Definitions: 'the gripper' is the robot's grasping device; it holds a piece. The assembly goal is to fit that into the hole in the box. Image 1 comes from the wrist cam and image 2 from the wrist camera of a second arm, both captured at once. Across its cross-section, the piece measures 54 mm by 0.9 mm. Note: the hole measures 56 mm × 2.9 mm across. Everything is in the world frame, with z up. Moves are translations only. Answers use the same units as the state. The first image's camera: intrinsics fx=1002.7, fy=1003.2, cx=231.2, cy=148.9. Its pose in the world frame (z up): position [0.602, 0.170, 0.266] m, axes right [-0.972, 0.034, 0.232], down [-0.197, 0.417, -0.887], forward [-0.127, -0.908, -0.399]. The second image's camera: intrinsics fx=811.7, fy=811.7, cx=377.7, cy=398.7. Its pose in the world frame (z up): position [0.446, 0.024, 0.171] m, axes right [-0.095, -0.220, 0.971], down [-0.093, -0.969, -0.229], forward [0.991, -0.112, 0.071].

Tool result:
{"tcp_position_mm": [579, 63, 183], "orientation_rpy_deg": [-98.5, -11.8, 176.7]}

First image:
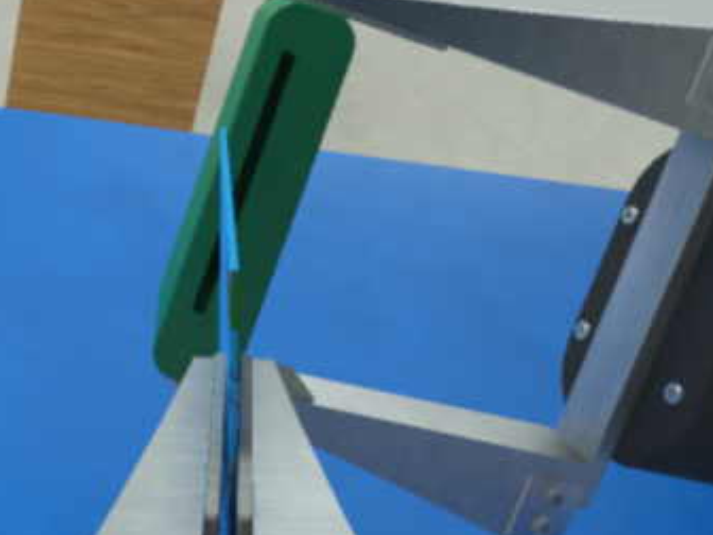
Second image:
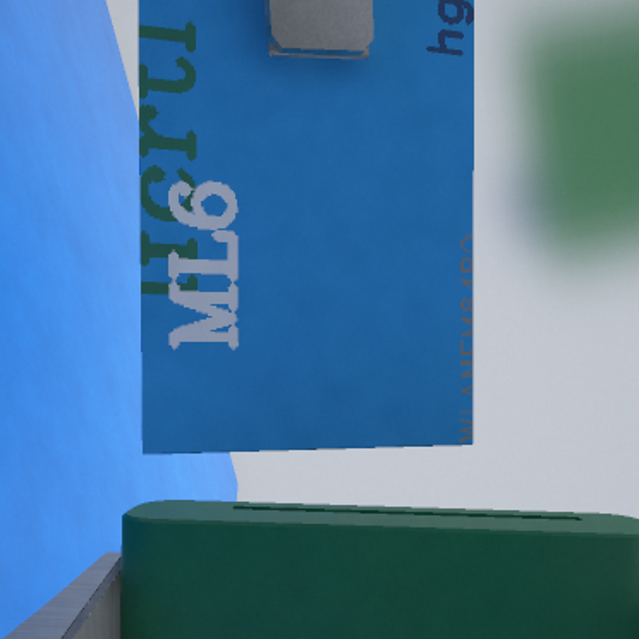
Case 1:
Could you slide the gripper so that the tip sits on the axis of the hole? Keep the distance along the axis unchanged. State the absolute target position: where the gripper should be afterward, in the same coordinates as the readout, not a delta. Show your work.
Now at [579, 63, 183]
Move by [-1, -4, 14]
x: 579 - 1 = 578
y: 63 - 4 = 59
z: 183 + 14 = 197
Answer: [578, 59, 197]
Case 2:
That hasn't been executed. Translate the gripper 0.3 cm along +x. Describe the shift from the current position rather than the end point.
[3, 0, 0]
